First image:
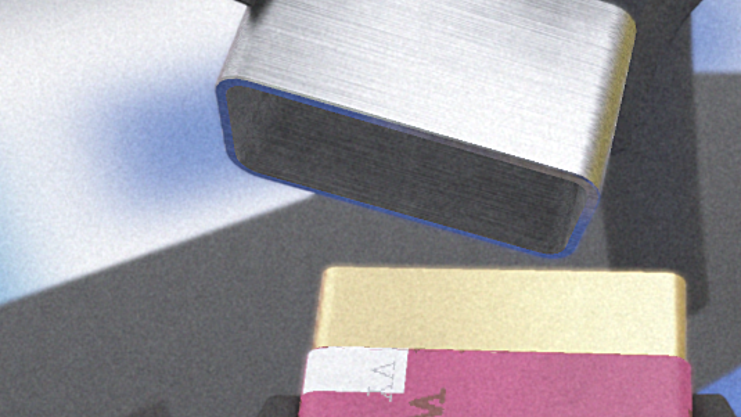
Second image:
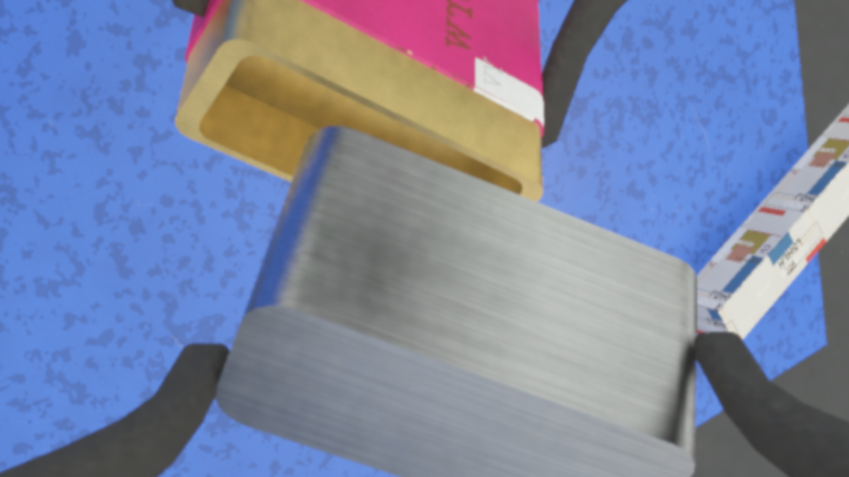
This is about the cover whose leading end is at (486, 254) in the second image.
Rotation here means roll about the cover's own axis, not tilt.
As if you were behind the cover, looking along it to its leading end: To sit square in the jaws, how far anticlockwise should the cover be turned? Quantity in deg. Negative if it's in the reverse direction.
+22
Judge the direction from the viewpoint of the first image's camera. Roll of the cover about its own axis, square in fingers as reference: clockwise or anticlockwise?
anticlockwise
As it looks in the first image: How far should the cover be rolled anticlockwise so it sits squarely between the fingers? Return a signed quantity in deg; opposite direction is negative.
-22
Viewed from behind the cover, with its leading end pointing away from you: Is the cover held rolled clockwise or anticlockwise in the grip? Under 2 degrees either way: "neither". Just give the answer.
clockwise
